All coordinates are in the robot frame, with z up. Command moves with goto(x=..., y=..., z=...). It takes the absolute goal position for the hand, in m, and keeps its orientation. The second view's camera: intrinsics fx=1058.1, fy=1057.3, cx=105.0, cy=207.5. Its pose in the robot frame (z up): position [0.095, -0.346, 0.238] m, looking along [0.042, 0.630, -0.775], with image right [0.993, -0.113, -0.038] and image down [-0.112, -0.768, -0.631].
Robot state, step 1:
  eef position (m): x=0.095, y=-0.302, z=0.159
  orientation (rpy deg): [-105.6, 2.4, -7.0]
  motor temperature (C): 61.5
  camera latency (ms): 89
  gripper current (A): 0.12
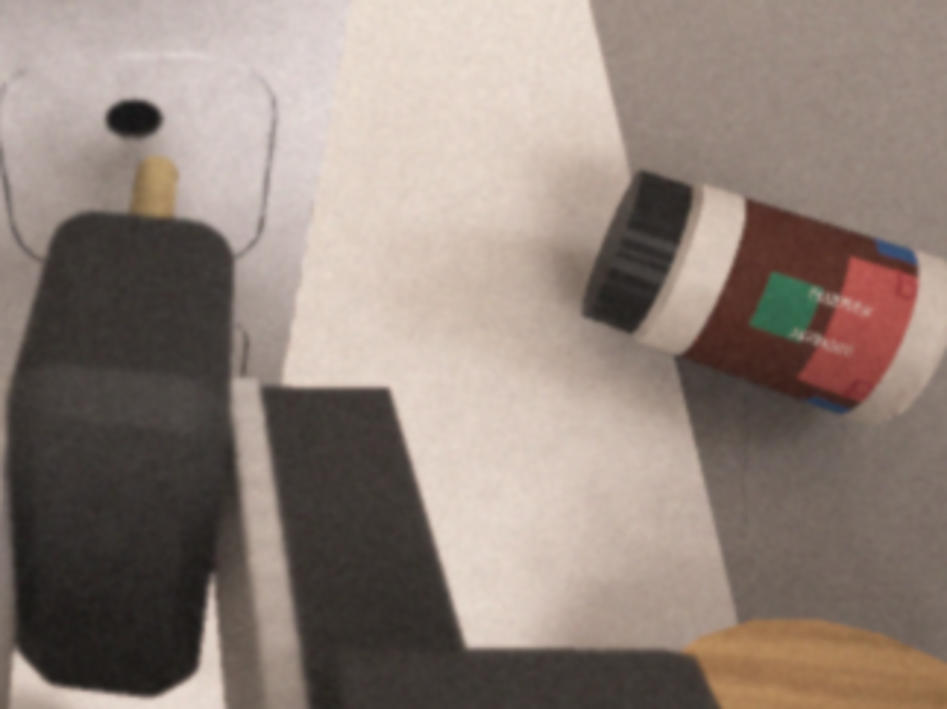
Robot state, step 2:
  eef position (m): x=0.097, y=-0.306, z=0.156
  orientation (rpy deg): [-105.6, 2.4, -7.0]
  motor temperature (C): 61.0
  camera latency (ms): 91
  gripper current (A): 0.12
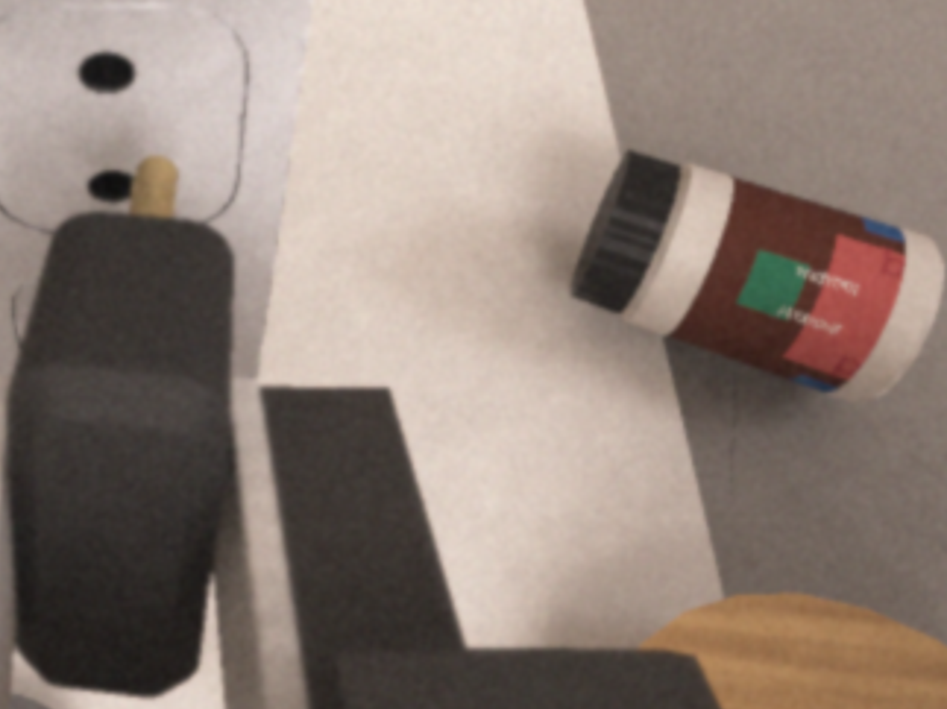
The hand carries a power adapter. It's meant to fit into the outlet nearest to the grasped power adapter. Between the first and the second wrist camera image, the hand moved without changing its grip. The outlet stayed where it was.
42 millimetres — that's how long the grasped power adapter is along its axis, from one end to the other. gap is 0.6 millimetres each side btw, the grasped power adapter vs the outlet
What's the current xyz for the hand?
x=0.097, y=-0.306, z=0.156
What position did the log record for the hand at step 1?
x=0.095, y=-0.302, z=0.159
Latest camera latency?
91 ms
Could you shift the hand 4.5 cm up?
goto(x=0.097, y=-0.306, z=0.201)
